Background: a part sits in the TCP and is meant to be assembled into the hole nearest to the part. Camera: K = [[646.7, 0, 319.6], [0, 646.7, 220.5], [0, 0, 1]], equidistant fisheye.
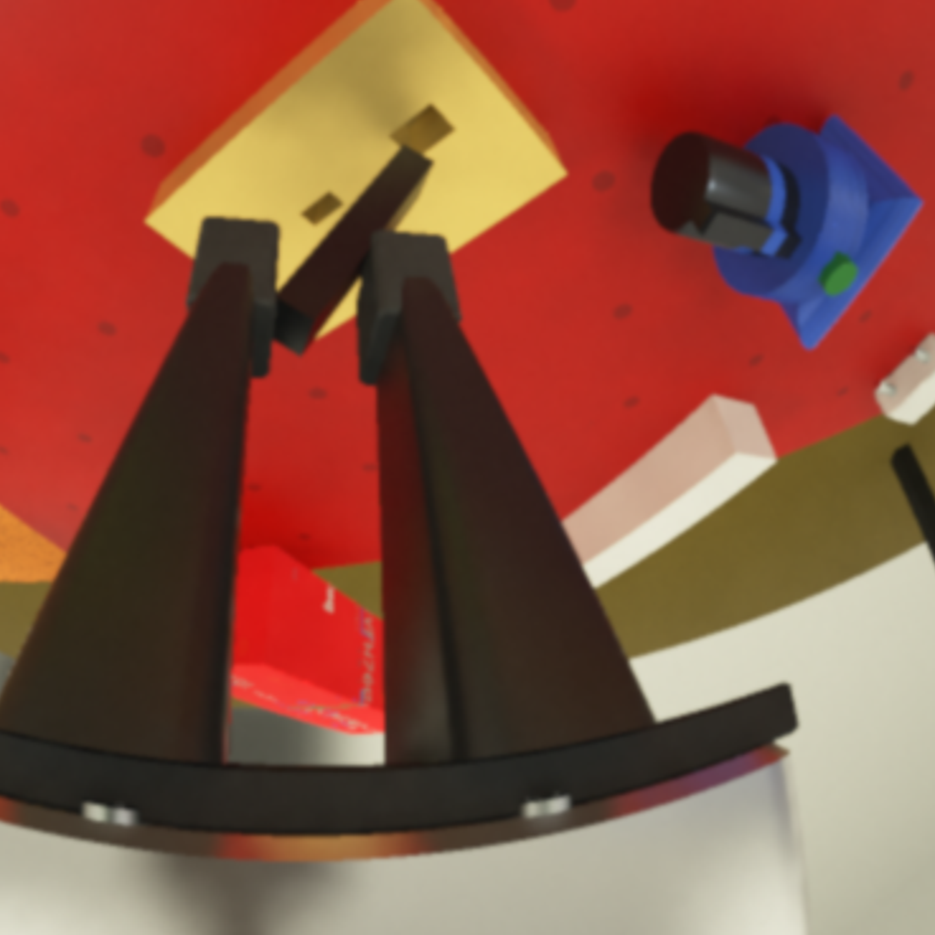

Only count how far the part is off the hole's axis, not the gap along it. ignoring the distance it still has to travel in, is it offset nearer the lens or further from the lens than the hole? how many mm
further from the lens, 2.0 mm
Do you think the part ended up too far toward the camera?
No
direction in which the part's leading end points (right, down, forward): [0.49, -0.55, 0.67]
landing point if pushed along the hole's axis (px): (407, 144)
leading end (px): (410, 172)
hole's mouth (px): (422, 132)
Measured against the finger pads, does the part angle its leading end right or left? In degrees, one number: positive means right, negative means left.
30
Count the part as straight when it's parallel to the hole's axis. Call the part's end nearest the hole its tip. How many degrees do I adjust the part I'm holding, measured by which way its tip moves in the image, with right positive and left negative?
-27°
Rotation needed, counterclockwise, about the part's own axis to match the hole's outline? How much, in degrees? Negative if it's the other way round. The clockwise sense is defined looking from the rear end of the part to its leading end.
-31
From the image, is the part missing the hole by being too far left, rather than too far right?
Yes
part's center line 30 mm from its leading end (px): (323, 283)
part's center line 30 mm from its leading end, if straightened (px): (425, 296)
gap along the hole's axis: 9.1 mm
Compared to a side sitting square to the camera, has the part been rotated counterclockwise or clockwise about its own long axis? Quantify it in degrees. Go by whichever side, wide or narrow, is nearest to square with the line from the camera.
counterclockwise, 12°
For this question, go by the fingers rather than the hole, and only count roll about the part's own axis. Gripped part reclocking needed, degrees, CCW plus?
+7°
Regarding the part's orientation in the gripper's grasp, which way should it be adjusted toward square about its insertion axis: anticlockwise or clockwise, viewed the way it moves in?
Anticlockwise
